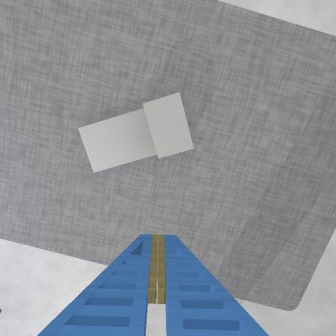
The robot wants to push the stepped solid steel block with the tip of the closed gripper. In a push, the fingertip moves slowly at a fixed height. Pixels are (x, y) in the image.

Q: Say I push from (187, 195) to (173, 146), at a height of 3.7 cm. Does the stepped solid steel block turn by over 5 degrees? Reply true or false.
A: true
